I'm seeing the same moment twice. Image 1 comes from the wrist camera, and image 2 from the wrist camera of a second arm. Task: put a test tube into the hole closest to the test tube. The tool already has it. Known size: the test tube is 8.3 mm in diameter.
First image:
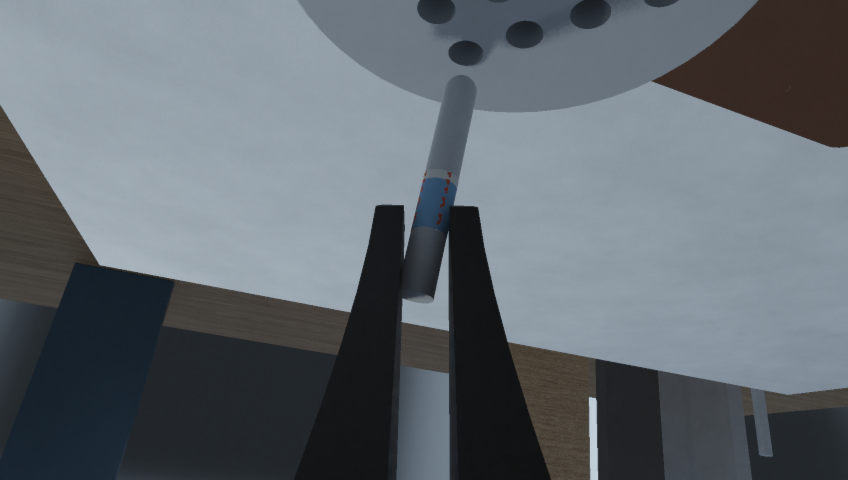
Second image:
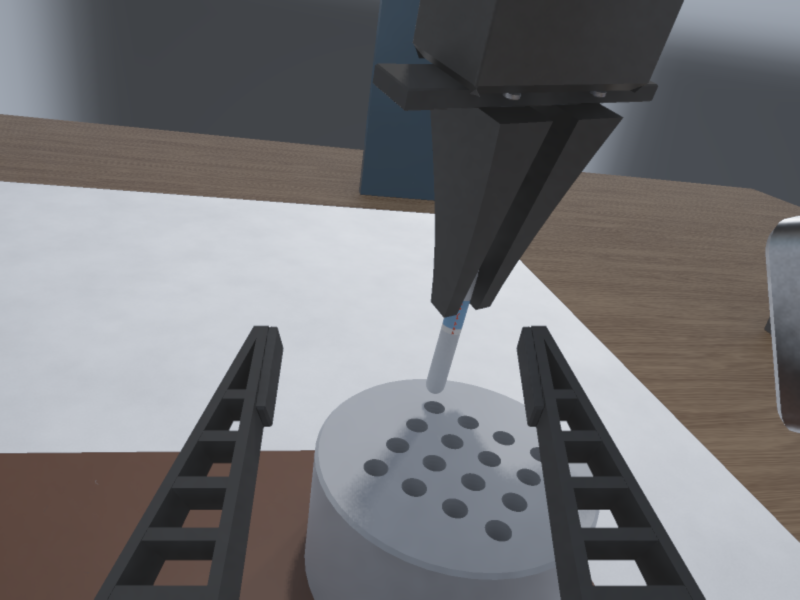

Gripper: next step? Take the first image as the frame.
Swing the test tube's rear end 6° right, pivoting on its tip. Shift the test tube 2.9 mm to the near side. Then push it straight in.
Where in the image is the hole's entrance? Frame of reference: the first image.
[465, 53]
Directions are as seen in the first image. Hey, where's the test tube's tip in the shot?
[463, 79]
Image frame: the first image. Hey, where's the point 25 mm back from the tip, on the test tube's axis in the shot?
[445, 160]
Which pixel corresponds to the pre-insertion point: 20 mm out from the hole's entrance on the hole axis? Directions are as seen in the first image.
[460, 117]
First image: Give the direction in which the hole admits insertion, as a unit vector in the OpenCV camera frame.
[0.10, -0.91, 0.40]
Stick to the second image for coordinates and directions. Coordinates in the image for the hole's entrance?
[434, 407]
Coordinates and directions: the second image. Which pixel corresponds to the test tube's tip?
[433, 392]
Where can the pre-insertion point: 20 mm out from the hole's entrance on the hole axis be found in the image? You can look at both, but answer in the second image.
[442, 367]
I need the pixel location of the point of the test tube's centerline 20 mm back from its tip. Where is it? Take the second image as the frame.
[444, 351]
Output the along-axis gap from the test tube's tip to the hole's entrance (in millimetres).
5.9
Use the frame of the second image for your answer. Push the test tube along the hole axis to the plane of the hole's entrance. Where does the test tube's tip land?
[430, 403]
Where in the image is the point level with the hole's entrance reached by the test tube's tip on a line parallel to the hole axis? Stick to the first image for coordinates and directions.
[465, 61]
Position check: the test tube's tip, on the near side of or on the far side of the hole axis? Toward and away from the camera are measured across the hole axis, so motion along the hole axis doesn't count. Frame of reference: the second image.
far side
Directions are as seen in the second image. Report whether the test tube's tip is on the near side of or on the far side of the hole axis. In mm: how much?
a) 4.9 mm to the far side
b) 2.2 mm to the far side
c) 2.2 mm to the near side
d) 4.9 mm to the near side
b
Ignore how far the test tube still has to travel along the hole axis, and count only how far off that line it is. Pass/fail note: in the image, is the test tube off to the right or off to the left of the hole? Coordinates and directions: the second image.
Off to the left
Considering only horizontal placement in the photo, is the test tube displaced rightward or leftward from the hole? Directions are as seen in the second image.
It's displaced leftward.
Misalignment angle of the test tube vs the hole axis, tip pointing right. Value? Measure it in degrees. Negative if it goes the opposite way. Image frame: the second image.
-4
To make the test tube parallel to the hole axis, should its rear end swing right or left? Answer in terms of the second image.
left
